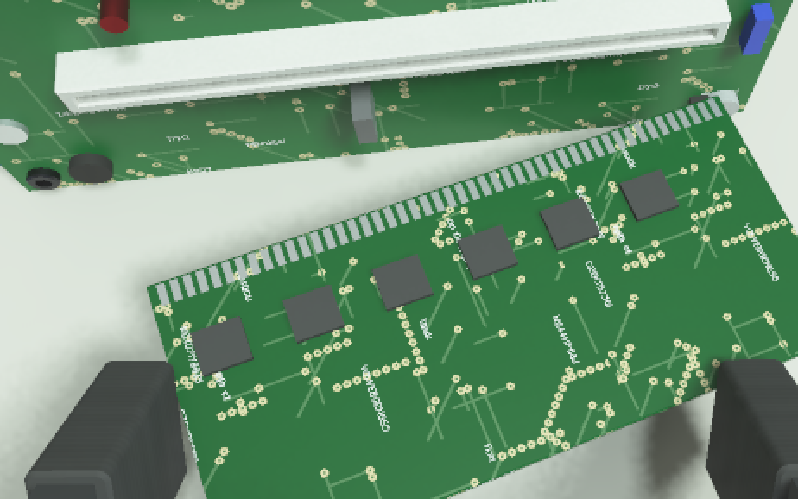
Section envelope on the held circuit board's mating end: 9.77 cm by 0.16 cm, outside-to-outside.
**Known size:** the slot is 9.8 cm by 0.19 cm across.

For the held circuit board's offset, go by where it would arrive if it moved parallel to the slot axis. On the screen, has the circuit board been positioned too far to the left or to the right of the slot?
It has been positioned too far to the right.

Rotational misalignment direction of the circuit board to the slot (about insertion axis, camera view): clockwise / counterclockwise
clockwise

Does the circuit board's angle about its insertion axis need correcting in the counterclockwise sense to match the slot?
Yes.

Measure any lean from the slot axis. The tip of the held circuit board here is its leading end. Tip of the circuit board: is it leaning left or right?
Left.

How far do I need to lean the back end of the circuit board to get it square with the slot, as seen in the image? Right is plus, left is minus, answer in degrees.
-15°

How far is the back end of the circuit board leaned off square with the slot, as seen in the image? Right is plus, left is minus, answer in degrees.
15°

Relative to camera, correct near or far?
Near
